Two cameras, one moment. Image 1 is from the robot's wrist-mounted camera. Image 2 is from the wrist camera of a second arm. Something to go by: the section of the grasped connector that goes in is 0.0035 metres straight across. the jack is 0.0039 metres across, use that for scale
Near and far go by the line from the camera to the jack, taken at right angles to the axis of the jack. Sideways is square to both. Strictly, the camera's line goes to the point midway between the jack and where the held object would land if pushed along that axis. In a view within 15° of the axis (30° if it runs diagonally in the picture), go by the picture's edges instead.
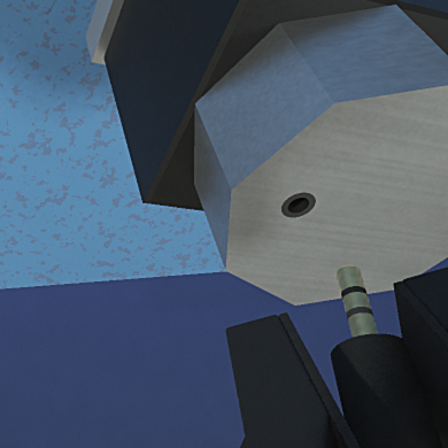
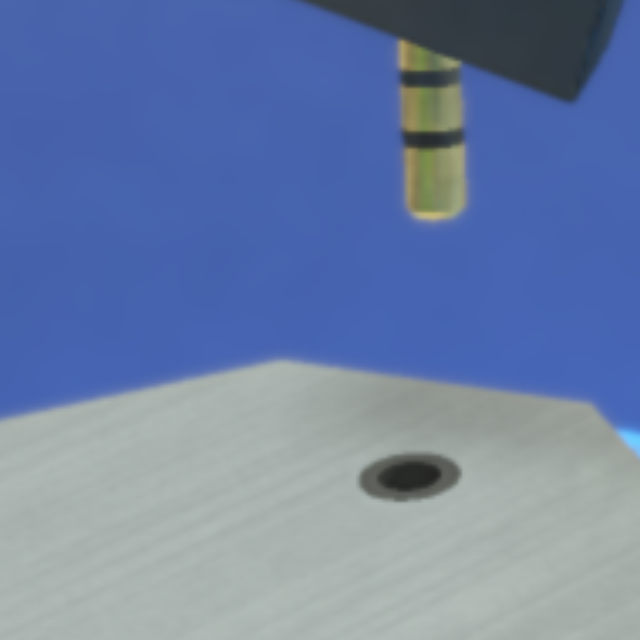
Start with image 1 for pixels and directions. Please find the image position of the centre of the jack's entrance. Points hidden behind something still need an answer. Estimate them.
(298, 205)

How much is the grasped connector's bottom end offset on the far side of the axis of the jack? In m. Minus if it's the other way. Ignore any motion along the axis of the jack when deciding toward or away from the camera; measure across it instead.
-0.003

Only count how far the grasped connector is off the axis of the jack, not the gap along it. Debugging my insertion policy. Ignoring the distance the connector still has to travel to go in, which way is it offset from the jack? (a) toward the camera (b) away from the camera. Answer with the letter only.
a

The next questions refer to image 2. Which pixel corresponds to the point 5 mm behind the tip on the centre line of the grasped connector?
(432, 129)

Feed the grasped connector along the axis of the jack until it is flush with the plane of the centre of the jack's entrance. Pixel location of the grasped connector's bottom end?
(459, 489)

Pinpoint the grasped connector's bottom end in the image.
(436, 215)

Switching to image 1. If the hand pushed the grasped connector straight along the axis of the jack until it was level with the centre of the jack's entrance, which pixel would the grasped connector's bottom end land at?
(304, 190)

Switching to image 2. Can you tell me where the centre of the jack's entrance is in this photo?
(409, 477)

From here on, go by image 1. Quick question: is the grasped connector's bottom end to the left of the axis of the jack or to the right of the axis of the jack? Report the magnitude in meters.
0.002 m right

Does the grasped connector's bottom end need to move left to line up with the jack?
Yes

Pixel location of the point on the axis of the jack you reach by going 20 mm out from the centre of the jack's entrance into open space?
(345, 295)

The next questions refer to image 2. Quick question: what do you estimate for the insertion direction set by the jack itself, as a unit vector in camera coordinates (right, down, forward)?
[0.02, 0.90, 0.43]

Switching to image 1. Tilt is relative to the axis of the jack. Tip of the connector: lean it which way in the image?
Left

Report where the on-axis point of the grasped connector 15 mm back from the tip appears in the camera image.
(371, 359)

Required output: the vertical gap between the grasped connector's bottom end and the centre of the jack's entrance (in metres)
0.018

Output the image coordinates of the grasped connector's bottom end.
(347, 269)

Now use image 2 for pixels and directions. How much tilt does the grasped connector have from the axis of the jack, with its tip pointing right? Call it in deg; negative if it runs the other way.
-2

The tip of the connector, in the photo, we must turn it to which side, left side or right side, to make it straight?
right
